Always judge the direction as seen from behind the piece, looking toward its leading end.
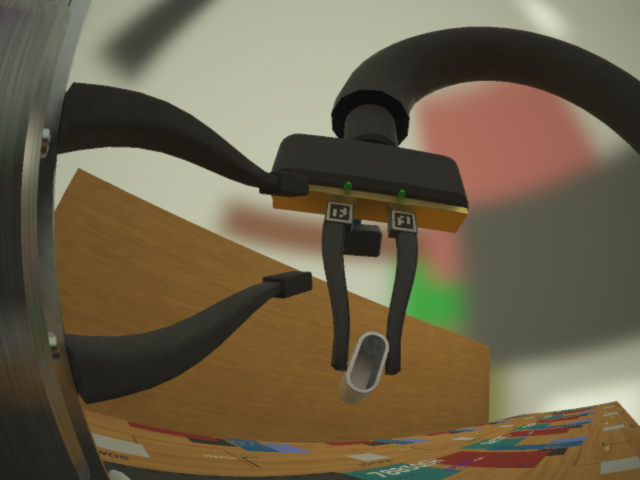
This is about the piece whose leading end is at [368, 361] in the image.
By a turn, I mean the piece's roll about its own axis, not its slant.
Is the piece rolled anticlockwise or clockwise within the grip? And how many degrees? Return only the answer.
Anticlockwise, 15°

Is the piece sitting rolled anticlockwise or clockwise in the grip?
Anticlockwise
